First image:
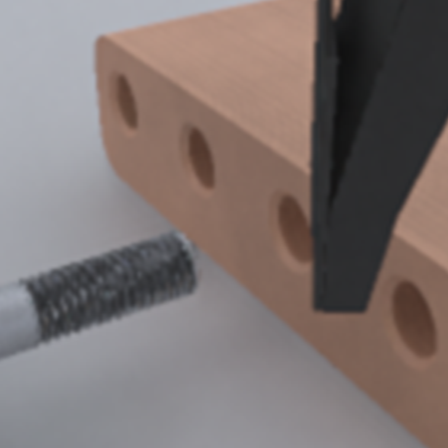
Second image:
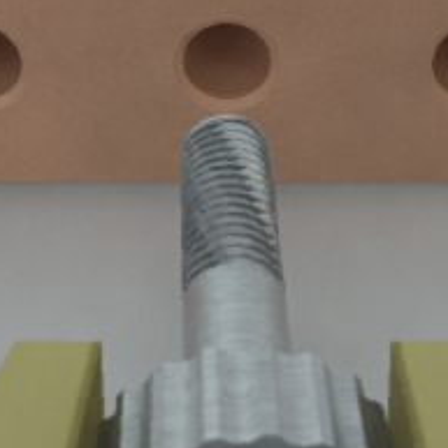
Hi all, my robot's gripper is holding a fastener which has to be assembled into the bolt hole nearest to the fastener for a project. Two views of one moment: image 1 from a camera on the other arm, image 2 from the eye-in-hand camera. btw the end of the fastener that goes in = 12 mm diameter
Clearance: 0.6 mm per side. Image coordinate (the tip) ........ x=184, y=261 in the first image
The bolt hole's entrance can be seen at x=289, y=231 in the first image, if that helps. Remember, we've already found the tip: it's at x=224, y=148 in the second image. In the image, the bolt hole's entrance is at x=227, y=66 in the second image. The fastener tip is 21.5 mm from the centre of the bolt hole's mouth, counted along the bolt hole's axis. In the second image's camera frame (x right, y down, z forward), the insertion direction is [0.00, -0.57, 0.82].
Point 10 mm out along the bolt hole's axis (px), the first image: x=241, y=246
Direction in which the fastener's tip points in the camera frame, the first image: [0.84, -0.29, 0.45]
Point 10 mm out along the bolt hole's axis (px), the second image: x=226, y=103
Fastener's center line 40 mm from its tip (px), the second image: x=237, y=364
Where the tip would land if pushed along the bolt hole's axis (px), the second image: x=226, y=65
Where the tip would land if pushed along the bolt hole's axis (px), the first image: x=289, y=230

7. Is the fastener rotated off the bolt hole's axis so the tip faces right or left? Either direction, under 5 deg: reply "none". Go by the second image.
none

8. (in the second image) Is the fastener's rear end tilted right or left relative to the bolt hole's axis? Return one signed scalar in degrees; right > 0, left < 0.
3

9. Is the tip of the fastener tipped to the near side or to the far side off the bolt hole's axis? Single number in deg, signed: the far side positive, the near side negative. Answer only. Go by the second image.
0

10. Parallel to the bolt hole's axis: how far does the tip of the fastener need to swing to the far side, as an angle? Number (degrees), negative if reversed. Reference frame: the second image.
0

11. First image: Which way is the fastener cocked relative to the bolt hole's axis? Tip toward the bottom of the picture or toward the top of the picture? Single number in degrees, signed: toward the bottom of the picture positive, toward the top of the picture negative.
-1
